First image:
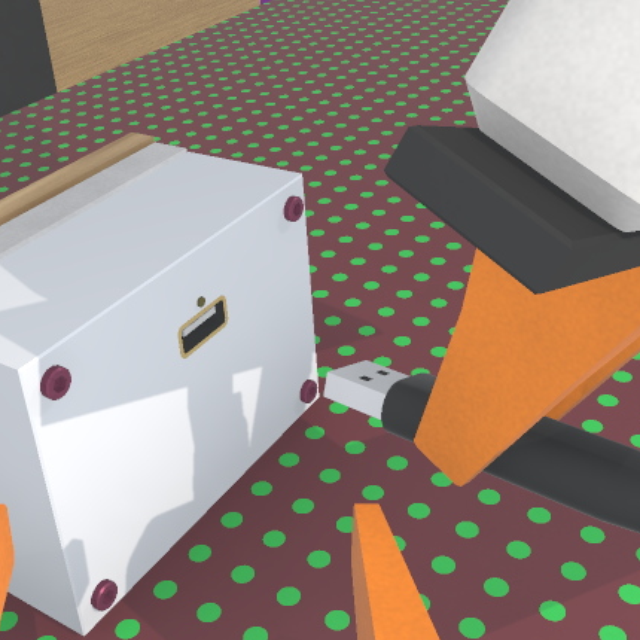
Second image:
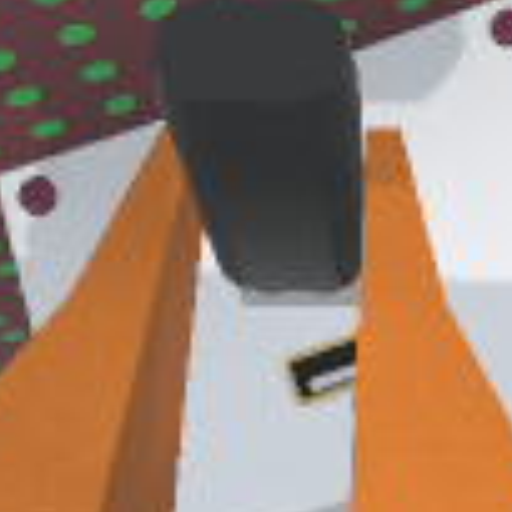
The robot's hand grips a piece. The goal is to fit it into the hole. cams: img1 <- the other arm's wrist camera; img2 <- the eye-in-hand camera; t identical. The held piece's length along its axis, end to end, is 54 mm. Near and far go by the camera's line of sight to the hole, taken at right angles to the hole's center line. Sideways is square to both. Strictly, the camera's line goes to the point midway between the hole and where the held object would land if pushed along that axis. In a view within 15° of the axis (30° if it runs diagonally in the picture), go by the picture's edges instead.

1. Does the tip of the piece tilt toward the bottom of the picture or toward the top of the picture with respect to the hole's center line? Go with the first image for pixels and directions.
up
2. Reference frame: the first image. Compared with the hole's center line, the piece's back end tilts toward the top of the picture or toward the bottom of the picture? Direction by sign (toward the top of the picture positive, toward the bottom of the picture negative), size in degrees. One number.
-3
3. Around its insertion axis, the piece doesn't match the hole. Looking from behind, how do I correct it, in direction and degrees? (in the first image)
Counter-clockwise by 20°
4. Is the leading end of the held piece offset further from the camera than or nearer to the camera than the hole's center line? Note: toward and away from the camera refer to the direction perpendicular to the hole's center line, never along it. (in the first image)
further
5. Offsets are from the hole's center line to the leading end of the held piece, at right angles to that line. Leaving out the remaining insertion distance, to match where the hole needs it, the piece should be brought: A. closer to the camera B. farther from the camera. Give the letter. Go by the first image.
A
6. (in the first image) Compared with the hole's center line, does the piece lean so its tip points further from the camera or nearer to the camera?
further
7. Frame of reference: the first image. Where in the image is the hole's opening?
[203, 326]
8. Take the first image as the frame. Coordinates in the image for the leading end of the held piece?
[344, 377]
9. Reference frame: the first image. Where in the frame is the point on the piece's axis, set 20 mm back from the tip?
[446, 417]
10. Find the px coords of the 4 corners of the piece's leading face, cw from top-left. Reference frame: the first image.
[326, 371], [366, 359], [362, 383], [322, 396]
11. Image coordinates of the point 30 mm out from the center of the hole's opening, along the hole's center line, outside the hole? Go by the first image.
[341, 369]
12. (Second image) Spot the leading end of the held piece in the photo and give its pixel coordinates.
[301, 286]
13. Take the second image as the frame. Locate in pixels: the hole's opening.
[343, 364]
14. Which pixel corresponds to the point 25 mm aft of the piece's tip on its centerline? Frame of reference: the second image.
[282, 200]
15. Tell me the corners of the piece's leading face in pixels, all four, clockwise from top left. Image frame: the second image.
[244, 265], [360, 267], [359, 308], [242, 305]
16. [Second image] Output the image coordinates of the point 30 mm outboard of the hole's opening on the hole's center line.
[306, 300]
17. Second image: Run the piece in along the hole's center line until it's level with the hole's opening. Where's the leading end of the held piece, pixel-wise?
[340, 354]
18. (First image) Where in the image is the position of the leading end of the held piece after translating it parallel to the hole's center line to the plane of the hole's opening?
[204, 332]
